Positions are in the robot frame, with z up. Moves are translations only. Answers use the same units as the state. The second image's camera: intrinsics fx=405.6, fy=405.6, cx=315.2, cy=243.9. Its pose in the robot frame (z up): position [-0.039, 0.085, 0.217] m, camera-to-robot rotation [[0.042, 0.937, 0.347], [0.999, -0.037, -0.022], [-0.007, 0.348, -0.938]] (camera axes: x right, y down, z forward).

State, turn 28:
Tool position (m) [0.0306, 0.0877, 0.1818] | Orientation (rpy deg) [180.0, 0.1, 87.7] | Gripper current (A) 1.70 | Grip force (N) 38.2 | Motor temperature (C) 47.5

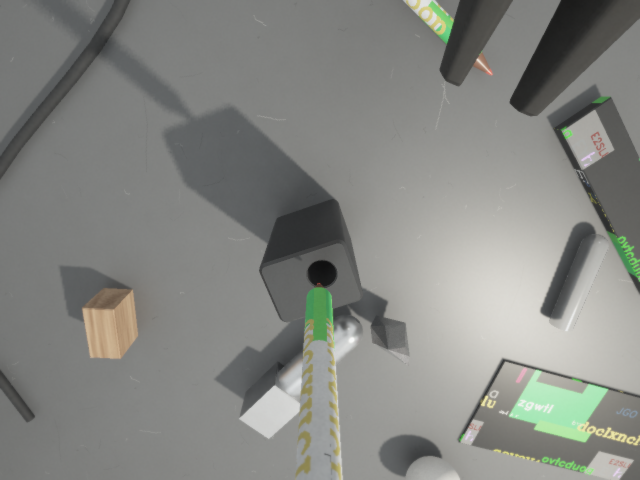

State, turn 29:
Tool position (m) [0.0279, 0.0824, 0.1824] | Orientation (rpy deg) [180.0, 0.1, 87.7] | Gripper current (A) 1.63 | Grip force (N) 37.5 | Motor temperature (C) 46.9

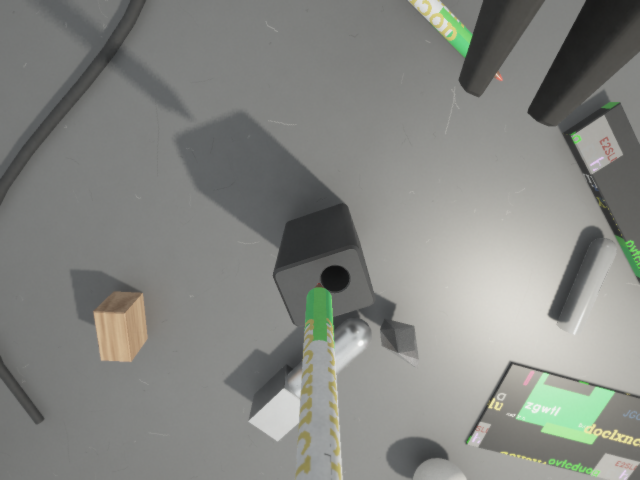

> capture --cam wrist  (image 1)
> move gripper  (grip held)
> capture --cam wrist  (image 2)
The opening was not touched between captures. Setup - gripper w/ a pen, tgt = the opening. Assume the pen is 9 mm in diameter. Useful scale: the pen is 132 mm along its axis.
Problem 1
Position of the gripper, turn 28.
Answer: [0.0306, 0.0877, 0.1818]
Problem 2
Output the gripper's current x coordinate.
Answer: 0.0279
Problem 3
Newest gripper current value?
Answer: 1.63 A
